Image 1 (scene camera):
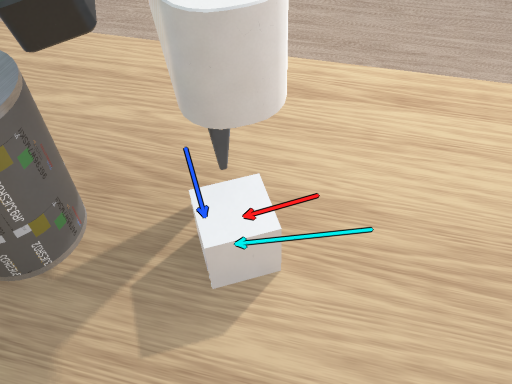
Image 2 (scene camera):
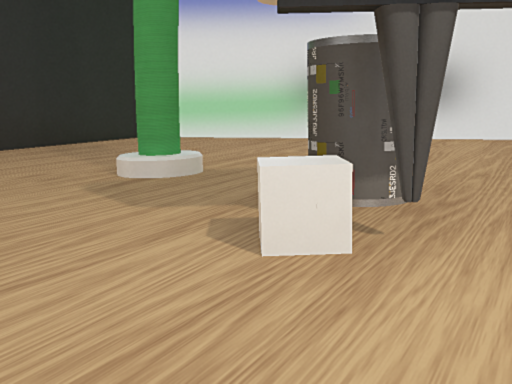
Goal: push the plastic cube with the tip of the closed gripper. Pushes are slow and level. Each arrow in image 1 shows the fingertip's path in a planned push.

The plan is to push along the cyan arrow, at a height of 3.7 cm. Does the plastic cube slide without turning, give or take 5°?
No.
